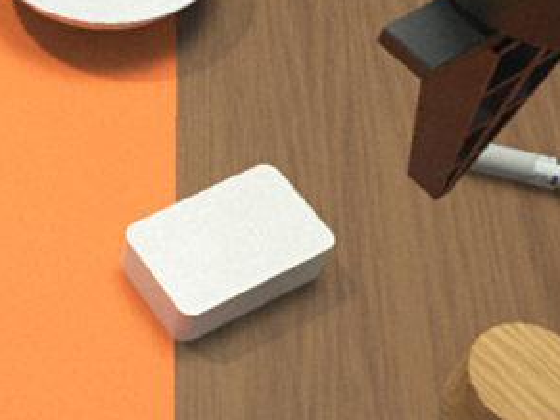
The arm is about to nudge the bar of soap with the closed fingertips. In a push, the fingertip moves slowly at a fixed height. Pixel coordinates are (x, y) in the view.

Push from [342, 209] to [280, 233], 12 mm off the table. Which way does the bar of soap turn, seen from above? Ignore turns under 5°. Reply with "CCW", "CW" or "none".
none
